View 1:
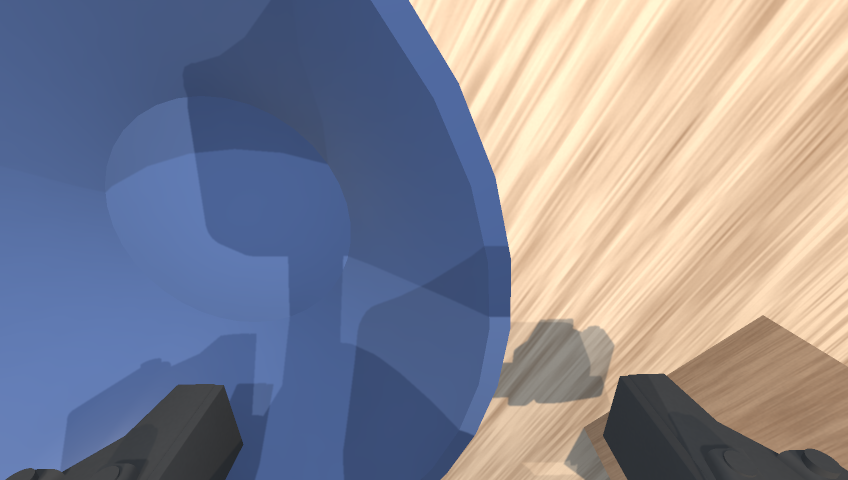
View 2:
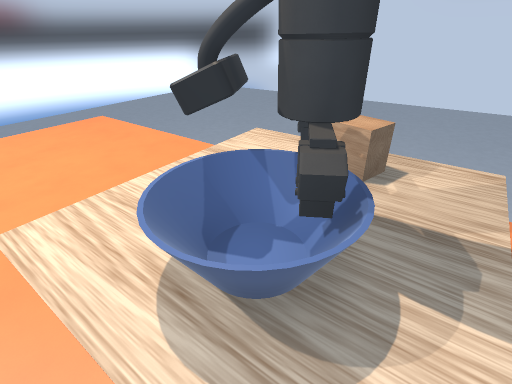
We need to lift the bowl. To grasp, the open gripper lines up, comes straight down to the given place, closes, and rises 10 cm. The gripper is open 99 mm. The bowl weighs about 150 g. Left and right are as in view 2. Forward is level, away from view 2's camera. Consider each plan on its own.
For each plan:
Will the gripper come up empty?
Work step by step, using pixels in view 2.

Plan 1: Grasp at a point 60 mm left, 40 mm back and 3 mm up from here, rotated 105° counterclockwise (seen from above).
Open fingertips: (170, 204) and (306, 193)
Their height above the table: 42 mm
Way in: a finger hits the bowl at (160, 179).
Answer: Yes

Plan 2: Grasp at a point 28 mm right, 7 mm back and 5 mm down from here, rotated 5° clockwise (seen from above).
Open fingertips: (350, 217) and (344, 161)
Their height above the table: 35 mm
Way in: a finger hits the bowl at (368, 191).
Answer: Yes
